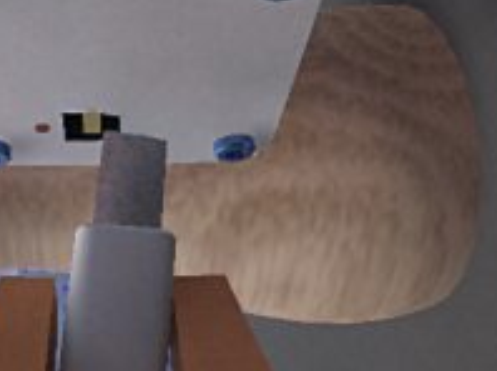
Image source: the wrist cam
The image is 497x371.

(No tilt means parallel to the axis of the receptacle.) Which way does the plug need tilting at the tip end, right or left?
Left
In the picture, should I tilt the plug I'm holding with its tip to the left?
Yes
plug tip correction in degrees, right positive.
-7
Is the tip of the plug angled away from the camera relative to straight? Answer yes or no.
no
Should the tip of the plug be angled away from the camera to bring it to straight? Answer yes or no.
yes
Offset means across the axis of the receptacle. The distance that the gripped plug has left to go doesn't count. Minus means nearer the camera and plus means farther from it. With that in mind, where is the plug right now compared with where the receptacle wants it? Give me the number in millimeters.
-8 mm
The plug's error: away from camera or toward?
Toward the camera.
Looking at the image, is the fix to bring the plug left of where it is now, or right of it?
The fix is to bring it left.
